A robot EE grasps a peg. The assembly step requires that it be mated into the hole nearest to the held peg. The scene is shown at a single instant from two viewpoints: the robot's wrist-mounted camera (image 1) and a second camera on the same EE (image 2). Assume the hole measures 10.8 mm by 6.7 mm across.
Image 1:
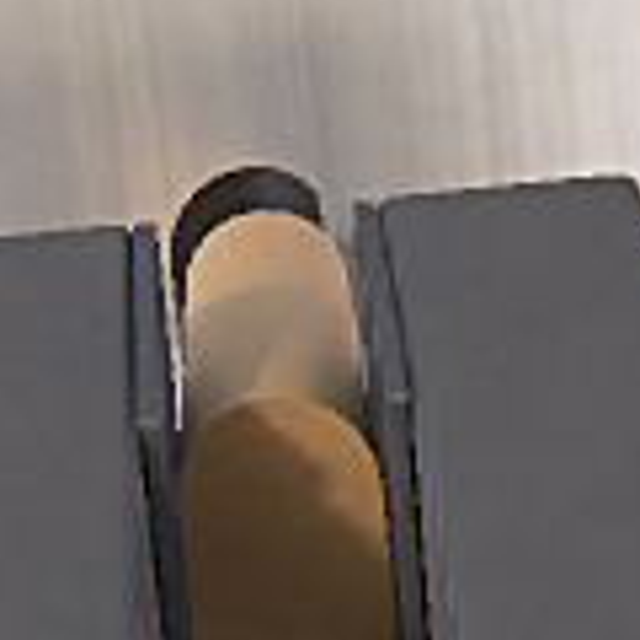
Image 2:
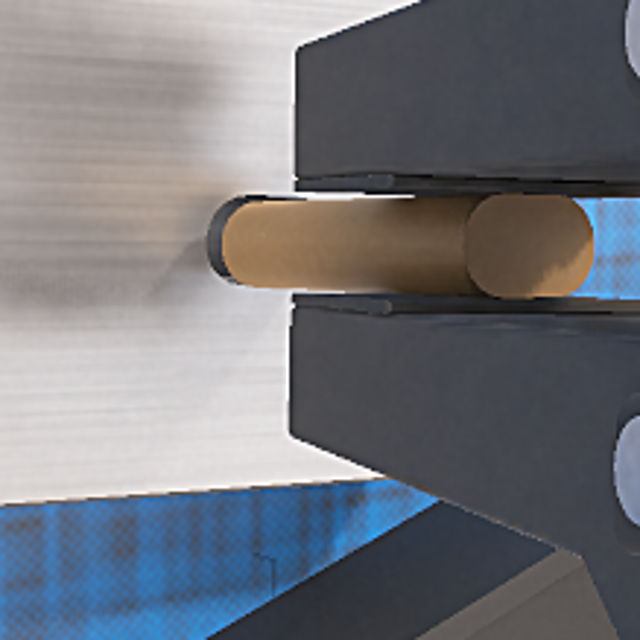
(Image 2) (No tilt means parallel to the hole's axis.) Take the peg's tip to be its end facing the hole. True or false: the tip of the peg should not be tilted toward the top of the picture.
False
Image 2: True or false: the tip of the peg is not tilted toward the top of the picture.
True
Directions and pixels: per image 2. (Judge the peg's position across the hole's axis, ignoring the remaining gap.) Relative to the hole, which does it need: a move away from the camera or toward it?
away
